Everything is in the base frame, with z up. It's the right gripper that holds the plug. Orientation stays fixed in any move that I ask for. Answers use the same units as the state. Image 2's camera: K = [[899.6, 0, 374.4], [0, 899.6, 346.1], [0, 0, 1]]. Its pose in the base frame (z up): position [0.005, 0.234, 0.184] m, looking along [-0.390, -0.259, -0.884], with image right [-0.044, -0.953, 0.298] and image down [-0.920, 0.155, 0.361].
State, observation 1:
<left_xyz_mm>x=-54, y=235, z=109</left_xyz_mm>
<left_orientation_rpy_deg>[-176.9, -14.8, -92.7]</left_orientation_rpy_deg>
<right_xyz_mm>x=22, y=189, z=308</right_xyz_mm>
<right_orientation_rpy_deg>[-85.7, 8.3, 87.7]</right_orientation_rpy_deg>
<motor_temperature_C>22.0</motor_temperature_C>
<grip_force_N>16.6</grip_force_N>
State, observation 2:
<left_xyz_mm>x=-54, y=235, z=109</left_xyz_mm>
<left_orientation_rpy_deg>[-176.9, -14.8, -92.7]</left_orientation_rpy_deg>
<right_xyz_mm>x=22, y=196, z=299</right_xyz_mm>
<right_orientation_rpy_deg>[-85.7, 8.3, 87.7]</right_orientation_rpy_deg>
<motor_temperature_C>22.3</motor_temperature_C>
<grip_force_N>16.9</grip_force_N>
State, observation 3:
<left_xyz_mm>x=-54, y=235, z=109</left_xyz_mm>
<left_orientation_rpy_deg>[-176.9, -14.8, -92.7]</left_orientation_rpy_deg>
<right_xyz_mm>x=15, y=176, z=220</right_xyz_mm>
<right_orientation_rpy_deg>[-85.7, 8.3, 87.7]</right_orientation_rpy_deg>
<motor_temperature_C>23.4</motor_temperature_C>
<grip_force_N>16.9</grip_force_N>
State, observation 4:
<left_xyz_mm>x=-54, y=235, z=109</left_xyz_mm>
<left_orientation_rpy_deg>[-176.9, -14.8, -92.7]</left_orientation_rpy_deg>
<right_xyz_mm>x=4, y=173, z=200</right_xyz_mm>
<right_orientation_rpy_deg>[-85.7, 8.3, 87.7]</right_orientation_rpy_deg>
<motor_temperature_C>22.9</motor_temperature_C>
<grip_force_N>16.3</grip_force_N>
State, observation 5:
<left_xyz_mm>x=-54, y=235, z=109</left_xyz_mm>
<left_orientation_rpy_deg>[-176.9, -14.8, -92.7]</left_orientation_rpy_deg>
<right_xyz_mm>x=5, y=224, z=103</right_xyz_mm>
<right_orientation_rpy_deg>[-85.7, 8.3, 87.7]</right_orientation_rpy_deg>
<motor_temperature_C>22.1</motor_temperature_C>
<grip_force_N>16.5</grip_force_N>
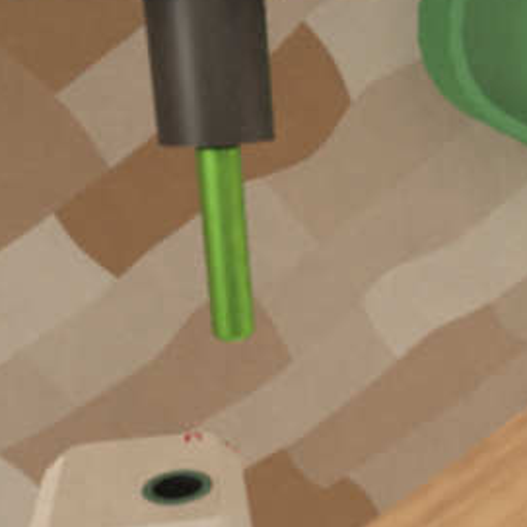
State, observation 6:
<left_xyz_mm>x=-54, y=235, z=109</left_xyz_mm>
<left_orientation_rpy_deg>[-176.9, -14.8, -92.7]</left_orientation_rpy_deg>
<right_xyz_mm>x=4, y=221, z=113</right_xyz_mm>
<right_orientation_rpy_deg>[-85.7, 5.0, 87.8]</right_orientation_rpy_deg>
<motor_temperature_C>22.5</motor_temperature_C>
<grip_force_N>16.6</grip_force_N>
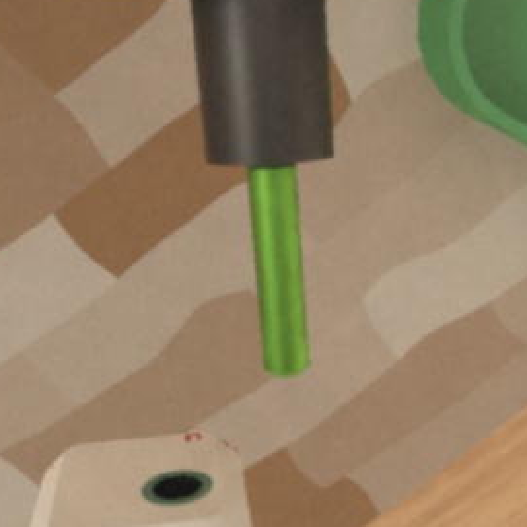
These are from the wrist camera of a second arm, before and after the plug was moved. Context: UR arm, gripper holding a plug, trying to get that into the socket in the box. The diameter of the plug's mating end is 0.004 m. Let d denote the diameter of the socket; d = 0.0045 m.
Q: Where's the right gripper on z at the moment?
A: 113 mm
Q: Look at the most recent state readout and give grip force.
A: 16.6 N
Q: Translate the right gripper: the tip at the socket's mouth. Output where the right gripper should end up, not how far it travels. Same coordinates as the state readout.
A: x=-6, y=231, z=112
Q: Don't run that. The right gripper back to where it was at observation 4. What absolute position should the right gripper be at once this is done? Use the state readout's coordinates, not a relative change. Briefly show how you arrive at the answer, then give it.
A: Now at x=4, y=221, z=113
Move by x=0, y=-48, z=87
x: 4 + 0 = 4
y: 221 - 48 = 173
z: 113 + 87 = 200
Answer: x=4, y=173, z=200
